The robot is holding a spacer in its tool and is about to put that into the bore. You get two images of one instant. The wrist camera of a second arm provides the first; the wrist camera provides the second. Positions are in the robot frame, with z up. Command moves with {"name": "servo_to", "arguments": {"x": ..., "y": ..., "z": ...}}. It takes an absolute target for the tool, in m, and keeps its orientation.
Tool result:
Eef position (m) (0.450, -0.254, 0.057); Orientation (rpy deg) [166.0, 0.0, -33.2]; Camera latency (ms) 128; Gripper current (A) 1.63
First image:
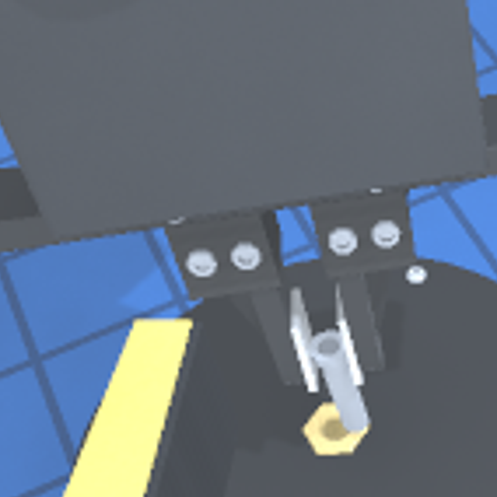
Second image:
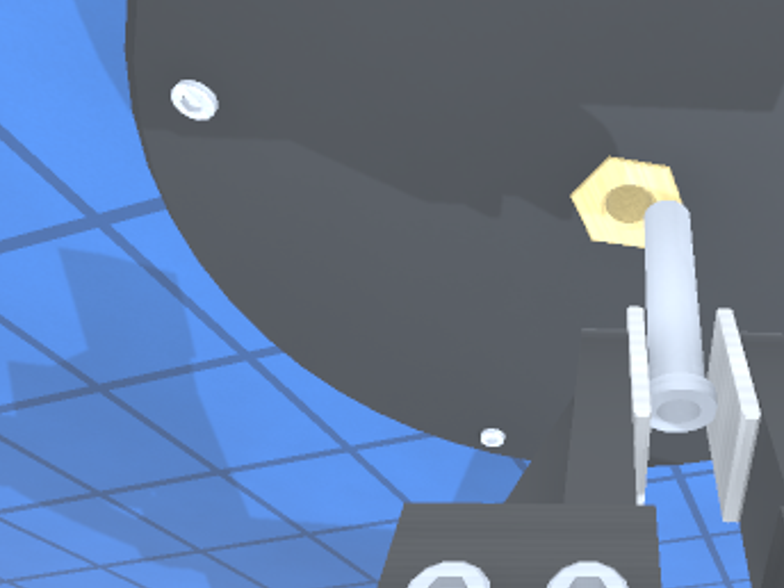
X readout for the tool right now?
0.450 m
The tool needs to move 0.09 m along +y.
{"name": "servo_to", "arguments": {"x": 0.450, "y": -0.164, "z": 0.057}}
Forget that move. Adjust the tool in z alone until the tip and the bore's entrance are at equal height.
{"name": "servo_to", "arguments": {"x": 0.450, "y": -0.254, "z": 0.056}}
